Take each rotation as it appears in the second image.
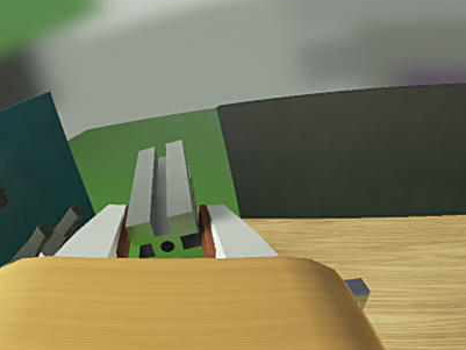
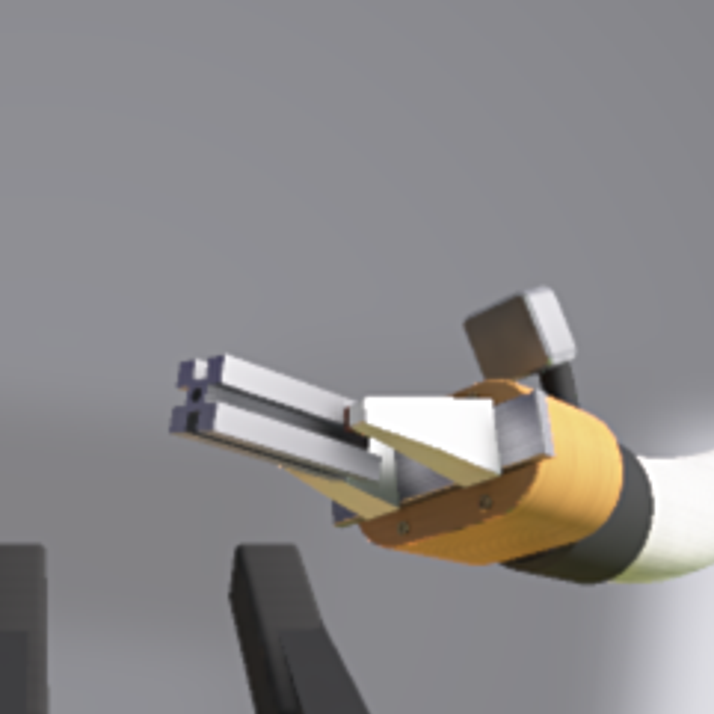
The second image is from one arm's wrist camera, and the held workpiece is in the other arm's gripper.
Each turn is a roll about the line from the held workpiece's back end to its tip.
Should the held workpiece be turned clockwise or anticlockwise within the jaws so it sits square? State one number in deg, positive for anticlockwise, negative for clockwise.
15
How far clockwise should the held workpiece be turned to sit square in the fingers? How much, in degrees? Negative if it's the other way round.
-15
